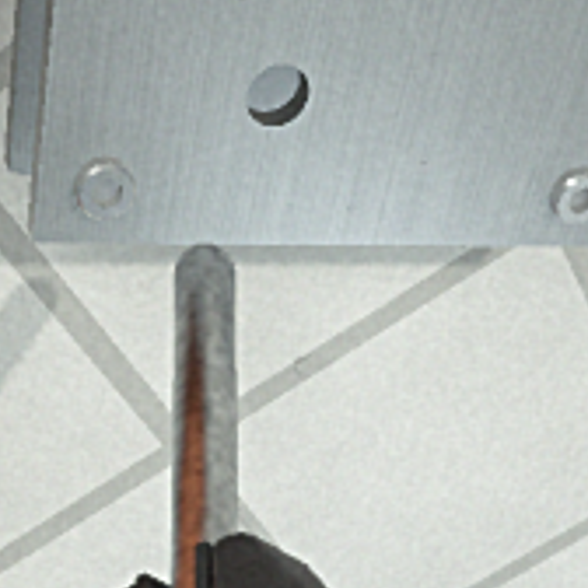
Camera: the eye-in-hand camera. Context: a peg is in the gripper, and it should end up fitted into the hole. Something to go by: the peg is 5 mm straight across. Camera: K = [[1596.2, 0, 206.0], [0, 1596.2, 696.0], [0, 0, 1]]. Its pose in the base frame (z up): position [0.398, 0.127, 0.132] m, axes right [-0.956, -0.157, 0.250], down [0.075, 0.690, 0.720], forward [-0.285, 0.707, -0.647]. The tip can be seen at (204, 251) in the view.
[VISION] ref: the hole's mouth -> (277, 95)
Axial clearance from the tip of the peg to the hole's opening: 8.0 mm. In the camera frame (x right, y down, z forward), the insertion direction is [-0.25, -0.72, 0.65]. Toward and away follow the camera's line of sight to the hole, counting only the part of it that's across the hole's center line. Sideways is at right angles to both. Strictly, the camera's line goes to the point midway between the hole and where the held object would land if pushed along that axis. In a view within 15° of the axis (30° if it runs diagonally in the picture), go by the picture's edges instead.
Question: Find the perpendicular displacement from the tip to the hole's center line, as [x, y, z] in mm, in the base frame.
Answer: [-6.8, -9.4, 0.0]
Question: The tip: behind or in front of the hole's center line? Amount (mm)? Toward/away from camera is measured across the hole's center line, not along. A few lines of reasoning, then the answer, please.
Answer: Tip at (204, 251), hole at (277, 95)
Gap along the axis ≈ 8.0 mm
Pushed straight in, it lands at (181, 200)
Its miss has a component of 41.5 px away from the viewer
Scale that way ≈ 10.6 px/mm
Offset = 41.5 / 10.6 = 3.9 mm
So: 3.9 mm behind
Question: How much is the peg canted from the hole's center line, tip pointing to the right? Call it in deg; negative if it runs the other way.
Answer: 20
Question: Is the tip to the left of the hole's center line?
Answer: yes
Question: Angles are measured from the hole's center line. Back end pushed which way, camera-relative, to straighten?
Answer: Toward the camera.
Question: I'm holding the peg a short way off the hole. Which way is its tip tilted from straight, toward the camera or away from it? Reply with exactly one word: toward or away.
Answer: toward
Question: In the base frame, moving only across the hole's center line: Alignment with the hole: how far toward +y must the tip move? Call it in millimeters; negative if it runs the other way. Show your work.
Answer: Move to the right ≈ 10.9 mm, along [-0.82, -0.57, 0.00]
Move away from the viewer ≈ -3.9 mm, along [-0.57, 0.82, 0.00]
y: 10.9 × -0.57 + -3.9 × 0.82 = -9.4 mm
So: -9.4
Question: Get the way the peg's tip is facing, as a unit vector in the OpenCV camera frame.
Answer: [0.00, -0.90, 0.44]
